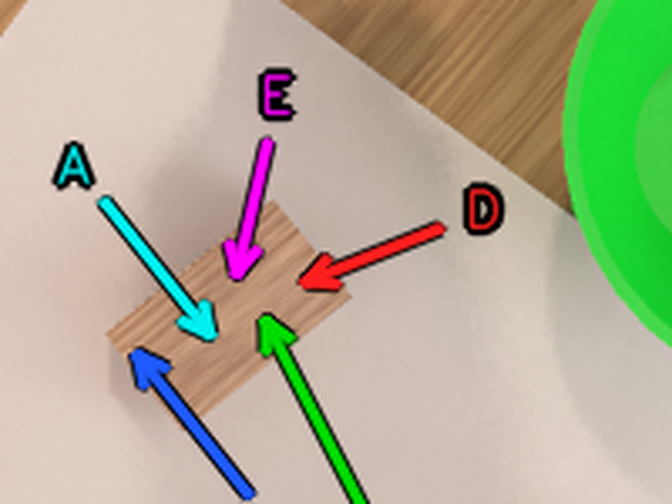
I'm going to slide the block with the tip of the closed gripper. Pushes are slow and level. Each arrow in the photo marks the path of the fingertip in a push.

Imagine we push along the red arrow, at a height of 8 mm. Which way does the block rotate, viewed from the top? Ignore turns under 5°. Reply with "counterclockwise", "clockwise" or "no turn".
no turn

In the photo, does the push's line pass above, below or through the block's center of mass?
Through it

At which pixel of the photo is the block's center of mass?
(227, 313)

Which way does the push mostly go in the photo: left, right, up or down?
left

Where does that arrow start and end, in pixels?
From (439, 228) to (306, 281)
